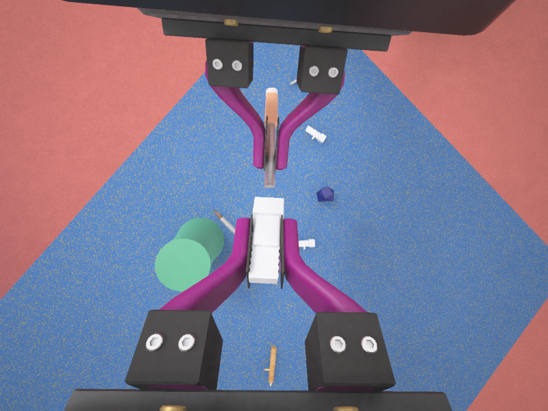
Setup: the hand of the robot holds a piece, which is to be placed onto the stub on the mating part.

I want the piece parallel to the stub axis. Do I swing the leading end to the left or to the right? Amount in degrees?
2.3° left
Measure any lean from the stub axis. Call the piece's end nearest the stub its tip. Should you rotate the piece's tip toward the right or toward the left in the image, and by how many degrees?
Toward the left, 2.3°
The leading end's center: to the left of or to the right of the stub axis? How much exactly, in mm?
0 mm
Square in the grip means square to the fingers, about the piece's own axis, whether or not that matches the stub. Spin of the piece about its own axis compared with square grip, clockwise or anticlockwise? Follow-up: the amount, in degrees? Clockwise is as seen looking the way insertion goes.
0.0°
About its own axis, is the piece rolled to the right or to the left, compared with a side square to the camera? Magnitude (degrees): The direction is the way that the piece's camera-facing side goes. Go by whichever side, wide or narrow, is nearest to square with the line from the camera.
2.5° left
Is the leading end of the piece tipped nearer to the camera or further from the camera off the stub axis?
further
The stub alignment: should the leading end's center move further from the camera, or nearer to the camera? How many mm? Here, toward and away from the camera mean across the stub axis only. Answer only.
0 mm
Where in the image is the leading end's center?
(269, 204)
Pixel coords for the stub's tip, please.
(269, 186)
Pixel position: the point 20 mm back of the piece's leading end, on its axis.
(266, 238)
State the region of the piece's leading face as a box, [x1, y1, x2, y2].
[254, 196, 284, 212]
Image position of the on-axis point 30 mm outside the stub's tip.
(268, 234)
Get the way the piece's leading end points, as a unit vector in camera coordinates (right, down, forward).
[0.04, -0.70, 0.72]
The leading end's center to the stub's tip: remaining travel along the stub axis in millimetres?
13 mm
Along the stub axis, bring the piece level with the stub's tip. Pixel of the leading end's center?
(269, 186)
